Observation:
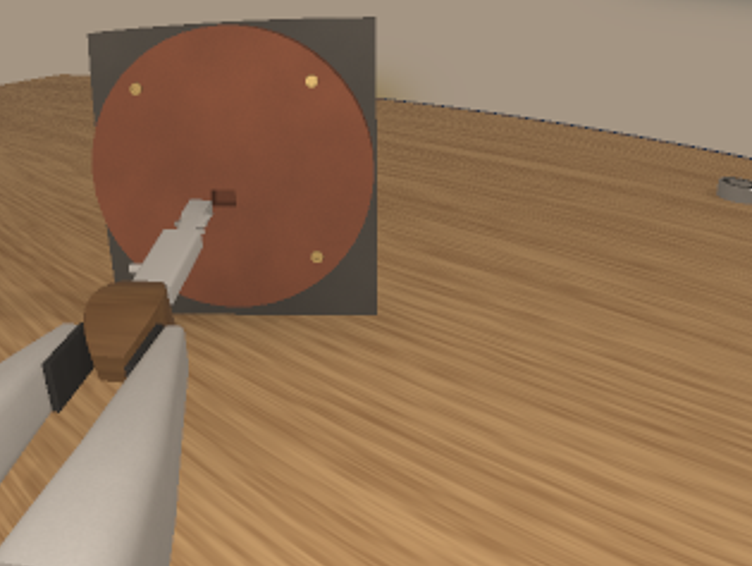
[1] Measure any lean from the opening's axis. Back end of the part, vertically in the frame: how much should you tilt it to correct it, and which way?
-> 13.2°, up

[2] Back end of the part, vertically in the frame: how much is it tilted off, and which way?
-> 13.2°, down

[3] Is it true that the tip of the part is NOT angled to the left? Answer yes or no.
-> yes

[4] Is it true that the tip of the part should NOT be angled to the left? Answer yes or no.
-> no

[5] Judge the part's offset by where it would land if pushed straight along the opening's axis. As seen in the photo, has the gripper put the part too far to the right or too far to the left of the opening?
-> It has put it too far to the left.
